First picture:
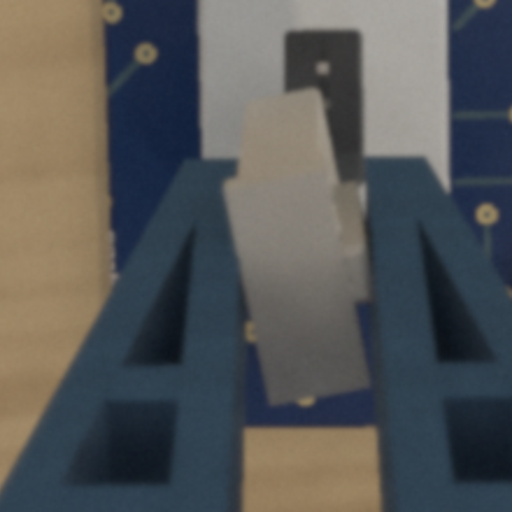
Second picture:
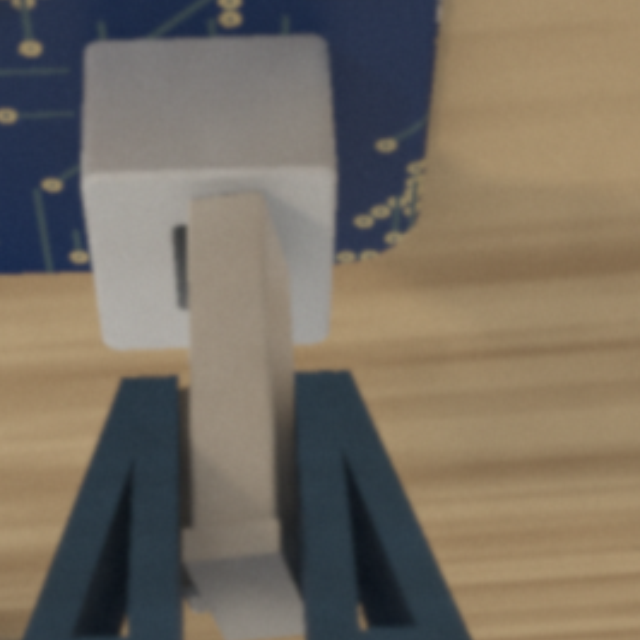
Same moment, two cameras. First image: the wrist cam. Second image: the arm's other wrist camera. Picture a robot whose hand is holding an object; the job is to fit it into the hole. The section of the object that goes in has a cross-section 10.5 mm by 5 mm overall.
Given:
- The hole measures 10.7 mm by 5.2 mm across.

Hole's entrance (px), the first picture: (324, 109)
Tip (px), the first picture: (297, 169)
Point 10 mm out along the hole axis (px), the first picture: (326, 145)
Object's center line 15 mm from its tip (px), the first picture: (297, 233)
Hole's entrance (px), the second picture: (213, 267)
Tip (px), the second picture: (239, 236)
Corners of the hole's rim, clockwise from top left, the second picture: (171, 224), (250, 222), (252, 308), (177, 310)
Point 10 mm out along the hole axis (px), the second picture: (216, 398)
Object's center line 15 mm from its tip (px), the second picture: (246, 440)
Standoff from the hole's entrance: 0 mm
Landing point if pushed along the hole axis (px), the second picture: (239, 234)
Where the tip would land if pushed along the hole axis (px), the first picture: (297, 169)

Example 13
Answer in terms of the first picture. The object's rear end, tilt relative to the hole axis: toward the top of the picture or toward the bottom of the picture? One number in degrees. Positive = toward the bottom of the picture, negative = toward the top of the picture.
0

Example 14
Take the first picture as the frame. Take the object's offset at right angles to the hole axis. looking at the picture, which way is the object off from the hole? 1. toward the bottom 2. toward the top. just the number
1

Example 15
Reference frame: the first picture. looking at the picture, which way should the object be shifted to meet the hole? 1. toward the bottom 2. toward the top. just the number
2

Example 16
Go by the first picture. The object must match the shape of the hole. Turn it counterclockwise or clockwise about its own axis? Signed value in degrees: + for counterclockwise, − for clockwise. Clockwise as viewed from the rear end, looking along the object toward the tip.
-10

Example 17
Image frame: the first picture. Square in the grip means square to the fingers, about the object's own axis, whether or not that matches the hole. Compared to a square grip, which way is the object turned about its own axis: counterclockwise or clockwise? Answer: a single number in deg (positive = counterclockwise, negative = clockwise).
10
